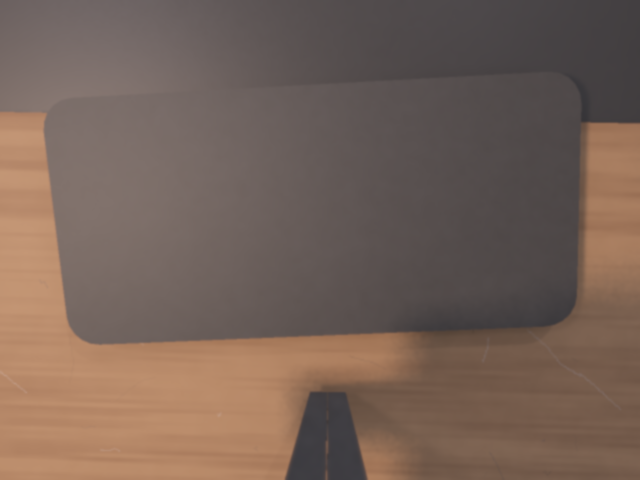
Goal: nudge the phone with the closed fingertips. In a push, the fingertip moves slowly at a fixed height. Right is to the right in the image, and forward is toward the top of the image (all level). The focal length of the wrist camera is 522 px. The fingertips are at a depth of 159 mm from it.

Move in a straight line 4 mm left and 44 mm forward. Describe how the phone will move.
It slides along with almost no turn.

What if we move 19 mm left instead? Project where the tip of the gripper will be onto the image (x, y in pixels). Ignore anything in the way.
(263, 406)

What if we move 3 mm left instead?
(318, 407)

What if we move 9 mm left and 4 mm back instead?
(299, 420)

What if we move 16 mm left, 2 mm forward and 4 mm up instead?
(273, 406)
